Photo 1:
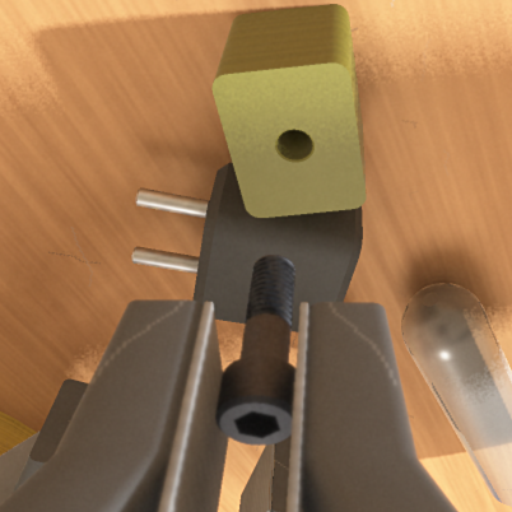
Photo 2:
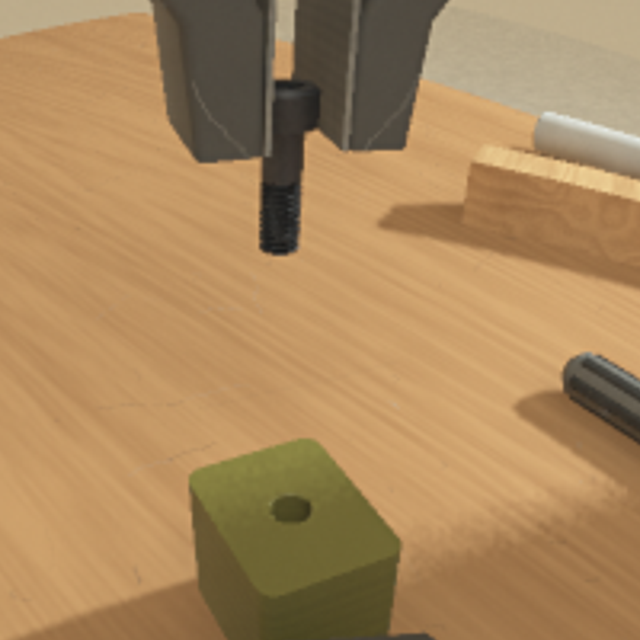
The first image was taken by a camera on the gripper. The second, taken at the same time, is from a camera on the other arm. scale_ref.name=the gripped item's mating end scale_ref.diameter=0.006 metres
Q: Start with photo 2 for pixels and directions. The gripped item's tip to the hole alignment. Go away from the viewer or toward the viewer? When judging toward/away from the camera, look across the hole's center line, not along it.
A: toward
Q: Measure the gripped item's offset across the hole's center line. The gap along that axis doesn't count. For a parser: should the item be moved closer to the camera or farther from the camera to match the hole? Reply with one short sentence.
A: It should be moved closer to the camera.
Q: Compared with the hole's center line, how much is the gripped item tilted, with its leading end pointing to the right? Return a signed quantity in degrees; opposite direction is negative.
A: -0.2
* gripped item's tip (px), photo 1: (274, 269)
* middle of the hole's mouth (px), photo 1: (294, 145)
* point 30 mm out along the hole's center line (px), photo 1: (284, 247)
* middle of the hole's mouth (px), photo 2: (291, 507)
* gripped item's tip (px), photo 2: (279, 248)
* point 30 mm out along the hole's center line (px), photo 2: (294, 354)
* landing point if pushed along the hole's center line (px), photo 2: (275, 478)
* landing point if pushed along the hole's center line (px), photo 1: (292, 109)
